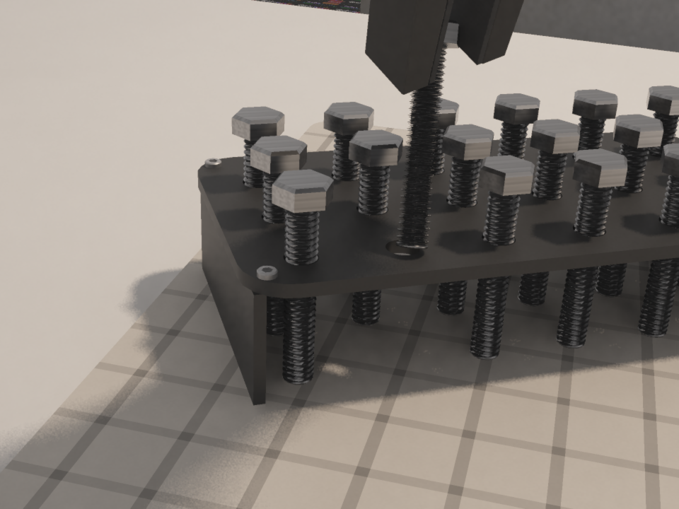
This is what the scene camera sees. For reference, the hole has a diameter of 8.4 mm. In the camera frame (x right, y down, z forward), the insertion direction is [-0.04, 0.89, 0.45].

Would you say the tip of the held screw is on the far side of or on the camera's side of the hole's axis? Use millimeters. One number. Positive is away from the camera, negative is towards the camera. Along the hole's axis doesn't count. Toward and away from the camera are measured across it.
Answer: -2.6

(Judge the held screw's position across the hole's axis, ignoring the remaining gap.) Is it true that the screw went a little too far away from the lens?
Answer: No

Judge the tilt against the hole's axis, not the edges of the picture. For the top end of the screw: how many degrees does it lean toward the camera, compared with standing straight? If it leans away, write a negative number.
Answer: -22°

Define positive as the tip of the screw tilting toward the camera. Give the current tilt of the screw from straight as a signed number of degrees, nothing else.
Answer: 22

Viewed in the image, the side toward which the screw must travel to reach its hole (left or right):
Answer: Left

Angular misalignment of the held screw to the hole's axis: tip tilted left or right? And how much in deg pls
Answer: 1° left

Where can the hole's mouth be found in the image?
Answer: (402, 247)

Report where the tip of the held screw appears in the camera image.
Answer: (412, 247)

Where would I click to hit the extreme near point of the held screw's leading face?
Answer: (412, 248)

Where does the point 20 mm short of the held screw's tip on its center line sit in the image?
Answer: (419, 163)

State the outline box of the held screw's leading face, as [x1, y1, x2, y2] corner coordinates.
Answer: [396, 245, 428, 249]

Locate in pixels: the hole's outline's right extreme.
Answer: (420, 248)

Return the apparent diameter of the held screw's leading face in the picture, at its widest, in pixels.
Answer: 32

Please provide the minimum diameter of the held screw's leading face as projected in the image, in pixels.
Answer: 2

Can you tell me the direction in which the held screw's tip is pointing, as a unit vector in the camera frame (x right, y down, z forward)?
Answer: [-0.09, 0.99, 0.08]

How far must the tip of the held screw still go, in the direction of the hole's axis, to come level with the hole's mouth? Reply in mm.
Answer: 1.5 mm

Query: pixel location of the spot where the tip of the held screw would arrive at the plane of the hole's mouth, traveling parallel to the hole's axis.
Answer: (411, 252)
